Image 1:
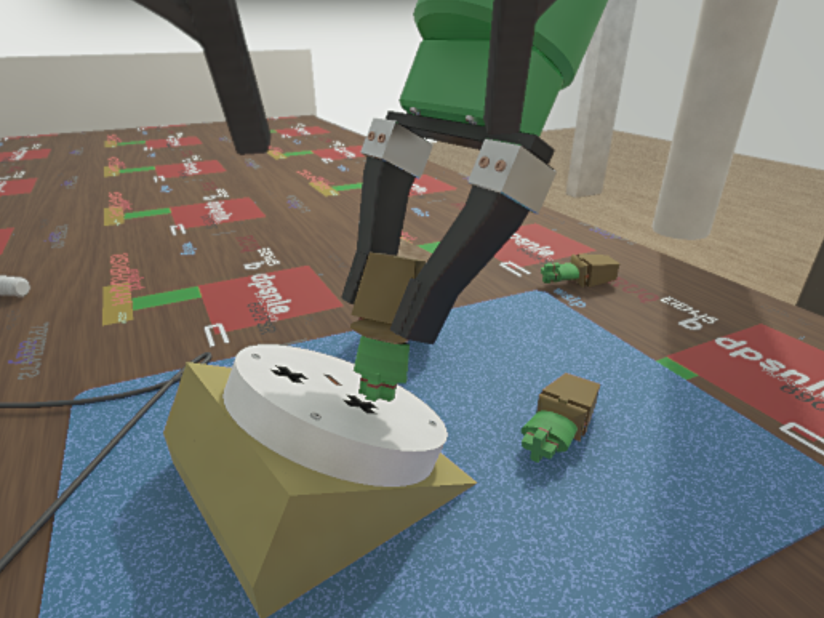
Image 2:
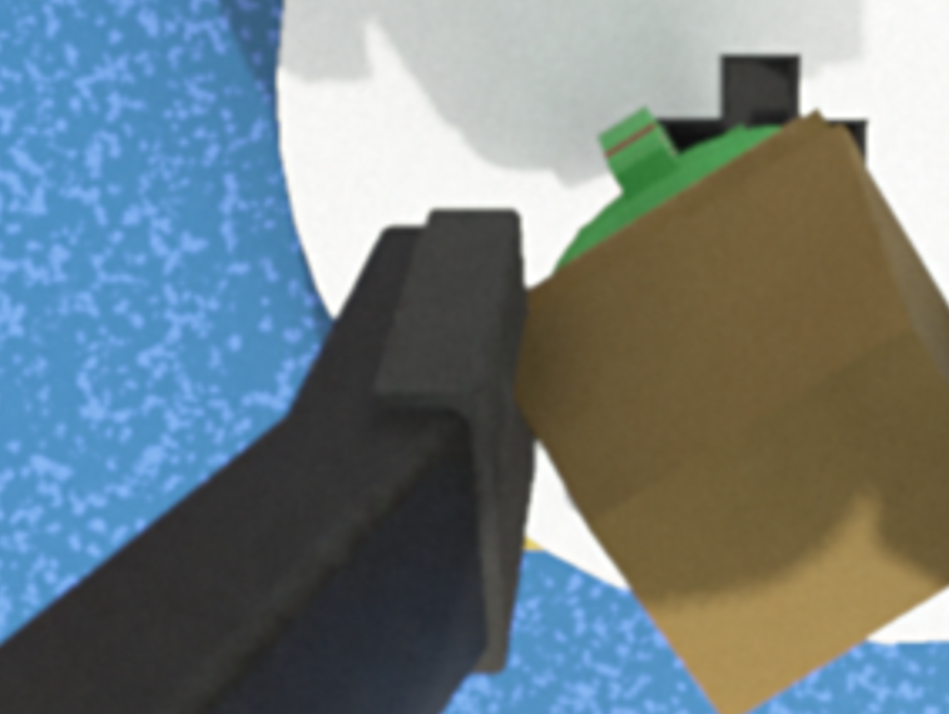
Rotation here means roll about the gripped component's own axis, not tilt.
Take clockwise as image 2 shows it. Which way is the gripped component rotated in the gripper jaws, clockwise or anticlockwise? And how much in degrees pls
Anticlockwise, 31°

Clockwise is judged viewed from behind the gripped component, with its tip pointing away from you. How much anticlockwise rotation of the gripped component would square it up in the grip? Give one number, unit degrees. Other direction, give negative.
-31
